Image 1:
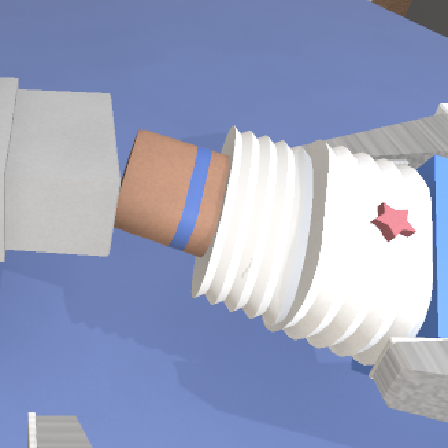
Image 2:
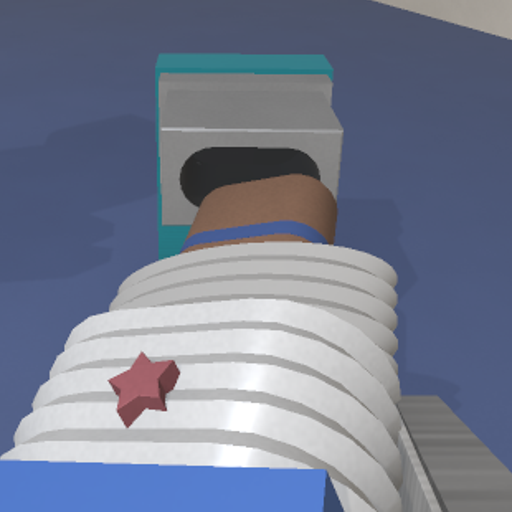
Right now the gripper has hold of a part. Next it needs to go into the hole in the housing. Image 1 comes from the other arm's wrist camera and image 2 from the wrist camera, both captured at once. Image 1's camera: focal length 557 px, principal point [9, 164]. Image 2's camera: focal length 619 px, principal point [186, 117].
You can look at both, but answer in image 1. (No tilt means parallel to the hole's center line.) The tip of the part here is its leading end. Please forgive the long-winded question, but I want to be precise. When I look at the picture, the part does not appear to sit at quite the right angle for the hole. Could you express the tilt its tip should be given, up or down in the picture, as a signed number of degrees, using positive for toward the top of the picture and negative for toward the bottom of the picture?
-15°
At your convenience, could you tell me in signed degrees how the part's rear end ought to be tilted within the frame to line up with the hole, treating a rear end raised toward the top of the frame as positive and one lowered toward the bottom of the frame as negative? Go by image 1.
+15°
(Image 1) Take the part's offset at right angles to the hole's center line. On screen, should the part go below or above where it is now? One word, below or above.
above
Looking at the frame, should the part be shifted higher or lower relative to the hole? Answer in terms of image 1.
Higher
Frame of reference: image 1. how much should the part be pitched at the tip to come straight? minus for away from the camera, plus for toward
+6°
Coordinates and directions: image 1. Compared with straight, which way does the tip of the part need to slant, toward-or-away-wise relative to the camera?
Toward the camera
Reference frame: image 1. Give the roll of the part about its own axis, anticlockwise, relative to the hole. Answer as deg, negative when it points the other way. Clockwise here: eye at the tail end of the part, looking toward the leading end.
+21
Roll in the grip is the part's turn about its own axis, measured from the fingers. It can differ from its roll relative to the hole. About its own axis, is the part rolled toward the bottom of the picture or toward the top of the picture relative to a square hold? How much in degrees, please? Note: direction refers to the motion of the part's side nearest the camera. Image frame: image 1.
22° down
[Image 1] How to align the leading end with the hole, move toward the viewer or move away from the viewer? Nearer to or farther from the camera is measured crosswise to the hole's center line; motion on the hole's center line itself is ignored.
toward
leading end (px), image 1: [123, 175]
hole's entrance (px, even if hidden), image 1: [110, 170]
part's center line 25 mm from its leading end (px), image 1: [227, 209]
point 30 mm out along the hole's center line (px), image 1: [242, 177]
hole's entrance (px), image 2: [249, 180]
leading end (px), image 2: [267, 207]
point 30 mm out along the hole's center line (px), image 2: [262, 271]
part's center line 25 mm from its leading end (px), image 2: [240, 303]
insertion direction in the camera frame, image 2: [0.03, -0.36, 0.93]
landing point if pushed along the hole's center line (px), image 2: [265, 198]
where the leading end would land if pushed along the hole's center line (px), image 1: [107, 174]
